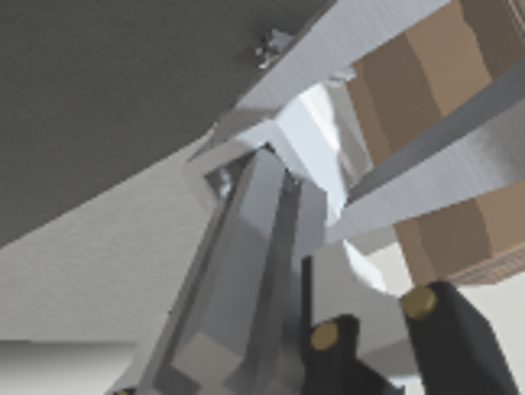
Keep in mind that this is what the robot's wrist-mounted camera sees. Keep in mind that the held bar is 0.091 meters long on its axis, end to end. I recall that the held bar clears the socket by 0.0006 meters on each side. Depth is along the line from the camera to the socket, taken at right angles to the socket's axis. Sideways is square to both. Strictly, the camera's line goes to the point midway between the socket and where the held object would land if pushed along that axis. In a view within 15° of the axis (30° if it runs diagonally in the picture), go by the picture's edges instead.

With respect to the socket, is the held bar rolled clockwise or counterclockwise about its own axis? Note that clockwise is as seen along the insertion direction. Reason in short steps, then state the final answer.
Across its tip, its midline runs from [238, 177] to [303, 222]
Matched to the socket, that would run from [249, 167] to [292, 231]
So it's rolled about 22° counterclockwise
Answer: Counterclockwise

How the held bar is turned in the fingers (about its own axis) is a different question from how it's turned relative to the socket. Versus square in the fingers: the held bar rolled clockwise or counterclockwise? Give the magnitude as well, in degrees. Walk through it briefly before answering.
Across its tip, its midline runs from [238, 177] to [303, 222]
Square in the fingers, that would run from [249, 167] to [292, 231]
So it's rolled about 22° counterclockwise
Answer: Counterclockwise, 22°

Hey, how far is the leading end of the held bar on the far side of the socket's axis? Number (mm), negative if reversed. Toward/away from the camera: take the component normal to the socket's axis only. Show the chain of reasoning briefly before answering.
Tip at [271, 199], socket at [256, 194]
Gap along the axis ≈ 3.3 mm
Pushed straight in, it lands at [274, 194]
Its miss has a component of 10.8 px toward the camera
Scale that way ≈ 3.35 px/mm
Offset = 10.8 / 3.35 = 3.2 mm
Answer: -3.2

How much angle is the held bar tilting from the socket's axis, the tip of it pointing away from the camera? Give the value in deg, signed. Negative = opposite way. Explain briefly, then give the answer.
Tip at [271, 199]
50 mm back along its center line: [249, 289]
If it were straight, that would be at [197, 308]
The difference has a component of 40.0 px toward the camera
At about 3.97 px/mm, that's 40.0 / 3.97 = 10.1 mm
Its back end leans asin(10.1 / 50) = 12° that way, so its tip points away from the camera
Answer: +12

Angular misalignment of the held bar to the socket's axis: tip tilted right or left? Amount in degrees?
Left, 7°

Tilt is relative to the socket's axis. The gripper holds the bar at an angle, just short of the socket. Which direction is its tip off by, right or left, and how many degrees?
Left, 7 degrees
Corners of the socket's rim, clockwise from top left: [202, 177], [267, 143], [312, 212], [246, 242]
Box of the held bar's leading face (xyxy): [215, 146, 327, 250]
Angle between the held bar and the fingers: 27°
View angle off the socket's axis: 32°
